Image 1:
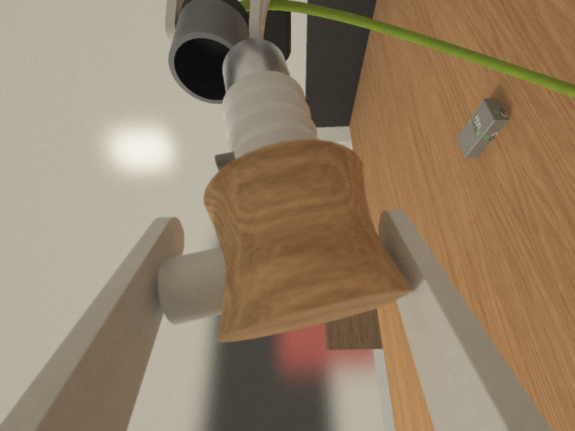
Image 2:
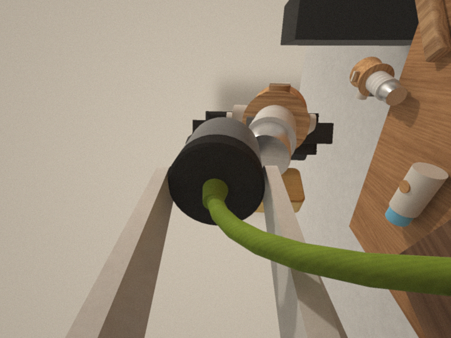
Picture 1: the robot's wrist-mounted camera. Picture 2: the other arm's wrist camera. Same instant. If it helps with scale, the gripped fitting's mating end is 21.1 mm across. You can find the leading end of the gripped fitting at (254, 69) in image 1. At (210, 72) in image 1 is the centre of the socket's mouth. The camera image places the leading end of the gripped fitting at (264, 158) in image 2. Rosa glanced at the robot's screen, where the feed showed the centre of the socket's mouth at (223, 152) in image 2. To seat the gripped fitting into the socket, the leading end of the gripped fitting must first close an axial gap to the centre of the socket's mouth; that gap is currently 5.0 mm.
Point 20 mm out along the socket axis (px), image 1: (203, 113)
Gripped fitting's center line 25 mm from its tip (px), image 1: (268, 124)
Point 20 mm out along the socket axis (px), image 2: (227, 136)
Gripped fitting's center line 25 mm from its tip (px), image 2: (270, 138)
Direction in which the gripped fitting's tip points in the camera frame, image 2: [-0.27, 0.45, -0.85]
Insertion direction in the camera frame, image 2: [-0.07, 0.46, -0.89]
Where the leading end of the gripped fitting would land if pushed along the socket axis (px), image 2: (265, 163)
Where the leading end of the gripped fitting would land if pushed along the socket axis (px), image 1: (255, 59)
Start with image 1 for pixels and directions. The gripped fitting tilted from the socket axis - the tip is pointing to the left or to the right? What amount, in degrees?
11° left
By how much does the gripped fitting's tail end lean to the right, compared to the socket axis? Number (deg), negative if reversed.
11
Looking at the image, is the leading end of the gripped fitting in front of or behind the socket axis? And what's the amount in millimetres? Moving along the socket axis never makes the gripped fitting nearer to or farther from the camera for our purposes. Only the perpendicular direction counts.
9.1 mm in front
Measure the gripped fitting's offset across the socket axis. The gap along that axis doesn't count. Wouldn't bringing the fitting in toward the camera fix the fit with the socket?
No
